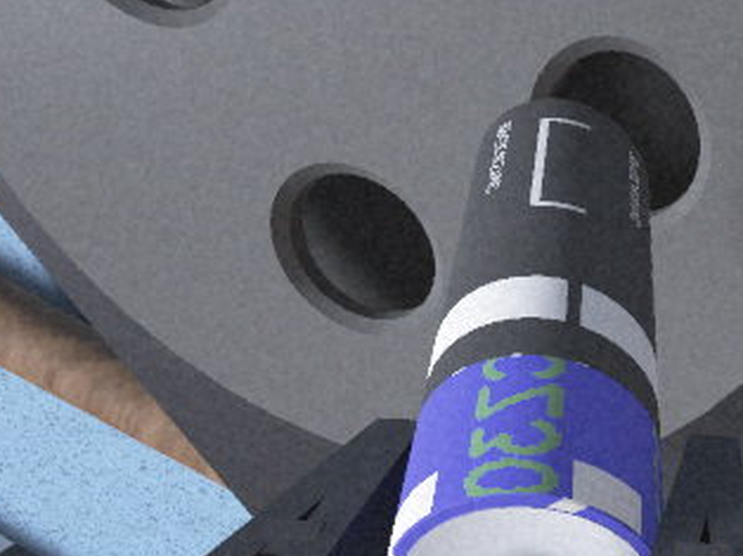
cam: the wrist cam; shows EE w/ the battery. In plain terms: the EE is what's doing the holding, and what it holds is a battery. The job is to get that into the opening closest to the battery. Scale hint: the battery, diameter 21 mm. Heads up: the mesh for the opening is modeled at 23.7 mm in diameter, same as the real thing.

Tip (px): (564, 183)
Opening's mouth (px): (619, 141)
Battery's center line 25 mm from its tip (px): (556, 288)
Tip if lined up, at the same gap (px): (566, 184)
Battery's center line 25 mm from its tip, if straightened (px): (494, 239)
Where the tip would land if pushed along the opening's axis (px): (618, 140)
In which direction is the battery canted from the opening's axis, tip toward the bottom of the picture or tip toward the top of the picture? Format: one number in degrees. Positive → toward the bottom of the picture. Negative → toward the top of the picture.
-12.7
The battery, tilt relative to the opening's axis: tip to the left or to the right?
Left
